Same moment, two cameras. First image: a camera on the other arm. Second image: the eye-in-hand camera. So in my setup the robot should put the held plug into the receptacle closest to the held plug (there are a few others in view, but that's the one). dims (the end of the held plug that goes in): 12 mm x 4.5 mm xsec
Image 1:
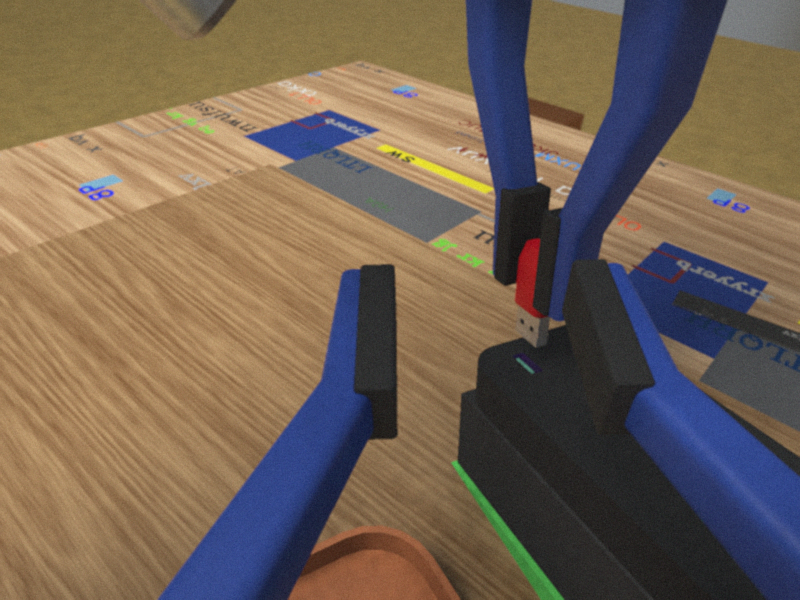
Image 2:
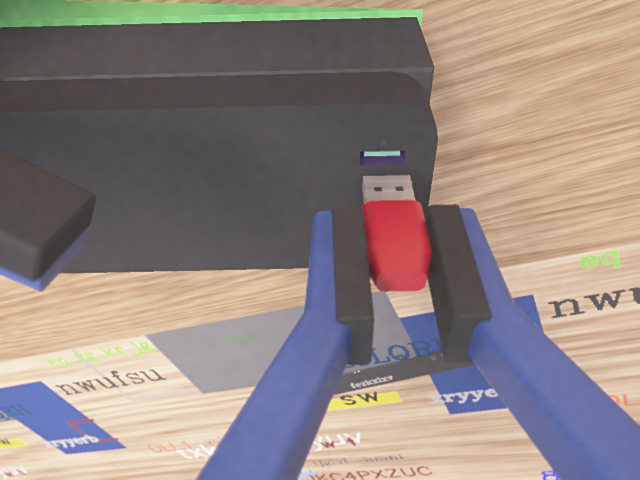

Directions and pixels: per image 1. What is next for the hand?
It's lined up and straight, so push it straight in.
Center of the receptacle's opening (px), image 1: (527, 363)
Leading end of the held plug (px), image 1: (530, 337)
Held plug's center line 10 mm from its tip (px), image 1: (533, 312)
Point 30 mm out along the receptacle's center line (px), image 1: (536, 288)
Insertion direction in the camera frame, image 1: [0.00, 0.87, 0.50]
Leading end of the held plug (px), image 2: (386, 182)
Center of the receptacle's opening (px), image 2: (382, 158)
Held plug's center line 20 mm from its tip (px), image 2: (394, 235)
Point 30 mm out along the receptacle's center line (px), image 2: (394, 233)
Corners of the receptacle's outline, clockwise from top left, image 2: (359, 151), (405, 150), (404, 164), (359, 165)
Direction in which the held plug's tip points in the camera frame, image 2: [-0.01, -0.69, 0.73]
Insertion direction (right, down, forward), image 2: [-0.01, -0.69, 0.73]
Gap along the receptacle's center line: 10.6 mm
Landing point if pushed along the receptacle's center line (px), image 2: (382, 158)
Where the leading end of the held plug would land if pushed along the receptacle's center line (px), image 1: (527, 363)
